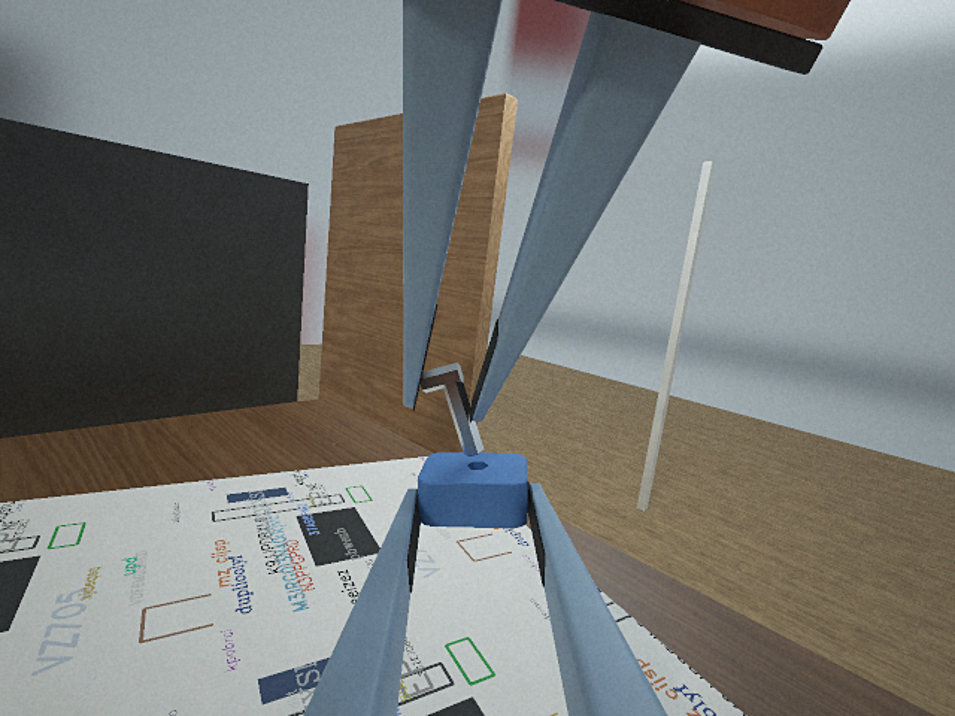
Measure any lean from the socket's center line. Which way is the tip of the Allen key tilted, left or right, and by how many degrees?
Right, 16 degrees
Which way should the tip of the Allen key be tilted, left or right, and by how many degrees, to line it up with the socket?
Left, 16 degrees
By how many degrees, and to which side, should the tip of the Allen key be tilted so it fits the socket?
16° to the left
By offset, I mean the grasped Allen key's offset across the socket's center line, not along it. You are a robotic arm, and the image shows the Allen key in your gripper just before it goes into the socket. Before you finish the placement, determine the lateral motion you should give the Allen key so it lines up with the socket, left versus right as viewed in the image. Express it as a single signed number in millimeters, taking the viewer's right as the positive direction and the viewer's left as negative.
+1 mm
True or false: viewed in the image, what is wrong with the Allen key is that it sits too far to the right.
False
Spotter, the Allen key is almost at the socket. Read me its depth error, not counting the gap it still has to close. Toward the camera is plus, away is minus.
-4 mm
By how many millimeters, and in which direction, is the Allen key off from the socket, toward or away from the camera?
4 mm away from the camera
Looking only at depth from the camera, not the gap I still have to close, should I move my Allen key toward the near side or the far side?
Toward the near side.
